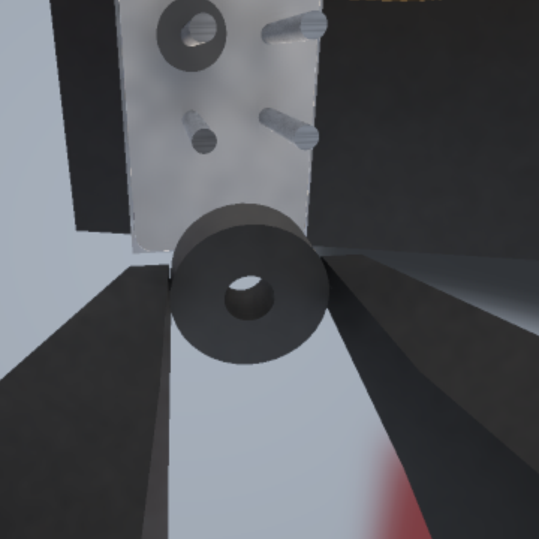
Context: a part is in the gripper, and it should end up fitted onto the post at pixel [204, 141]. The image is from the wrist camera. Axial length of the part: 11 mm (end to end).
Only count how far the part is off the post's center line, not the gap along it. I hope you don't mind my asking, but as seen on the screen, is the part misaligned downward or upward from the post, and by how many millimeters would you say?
Downward, 12.9 mm

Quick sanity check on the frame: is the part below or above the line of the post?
Below

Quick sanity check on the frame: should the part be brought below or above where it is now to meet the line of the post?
Above
